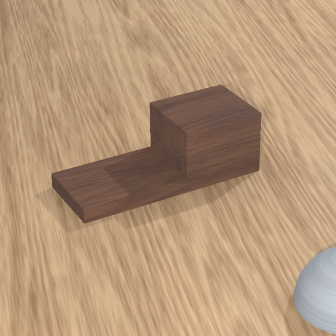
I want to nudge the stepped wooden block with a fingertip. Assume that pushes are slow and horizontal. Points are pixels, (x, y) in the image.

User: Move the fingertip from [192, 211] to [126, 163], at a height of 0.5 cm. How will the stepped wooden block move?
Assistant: It slides, and turns clockwise by about 45° (seen from above).
